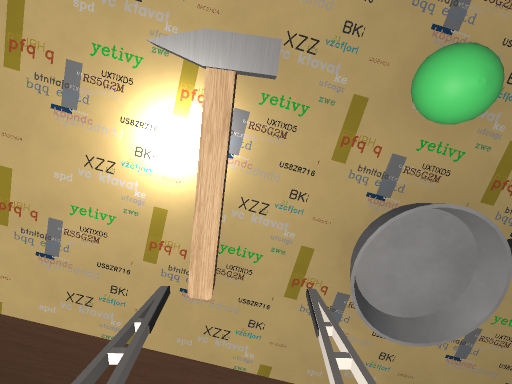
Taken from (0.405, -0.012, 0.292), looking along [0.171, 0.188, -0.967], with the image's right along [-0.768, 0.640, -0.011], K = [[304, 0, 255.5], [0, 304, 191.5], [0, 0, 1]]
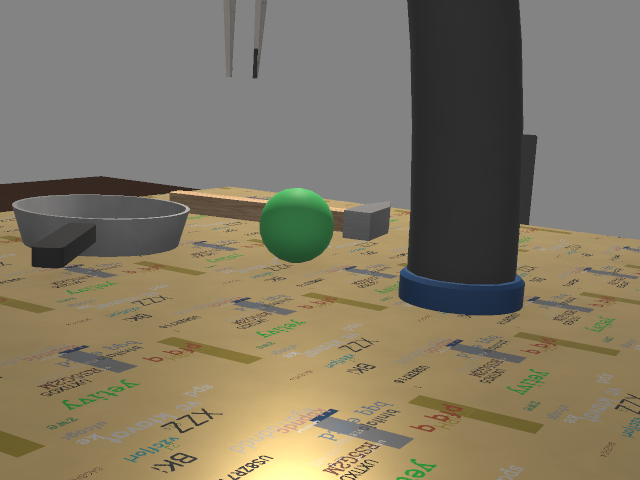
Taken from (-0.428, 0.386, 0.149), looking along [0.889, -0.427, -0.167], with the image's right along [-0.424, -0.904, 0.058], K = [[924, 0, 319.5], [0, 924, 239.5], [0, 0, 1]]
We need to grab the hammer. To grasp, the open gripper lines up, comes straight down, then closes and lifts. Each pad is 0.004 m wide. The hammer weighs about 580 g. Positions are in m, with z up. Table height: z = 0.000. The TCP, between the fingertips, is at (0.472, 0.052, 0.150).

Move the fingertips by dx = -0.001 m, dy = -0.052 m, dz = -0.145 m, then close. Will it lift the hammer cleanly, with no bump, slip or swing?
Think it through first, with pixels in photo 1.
Open fingertips: (176, 166) and (251, 167)
Their height above the table: 0.005 m
Way in: clear.
The fingers overlap it by 0.015 m from their tips.
Width at the pads: 0.025 m
Once gripped, the pads press on it about 5° from head-on.
Weight: about 580 g
Center of mass: (225, 72), 0.086 m horizontally from the middle of where it's gripped
That's more twist than the pads can resist.
Answer: No

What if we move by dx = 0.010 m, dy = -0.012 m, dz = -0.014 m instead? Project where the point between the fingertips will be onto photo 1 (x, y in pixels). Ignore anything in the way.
(213, 272)

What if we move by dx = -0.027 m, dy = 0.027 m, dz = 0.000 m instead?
(310, 296)

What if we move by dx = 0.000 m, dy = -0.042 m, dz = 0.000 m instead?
(183, 234)

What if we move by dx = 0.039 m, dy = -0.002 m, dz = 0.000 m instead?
(181, 328)
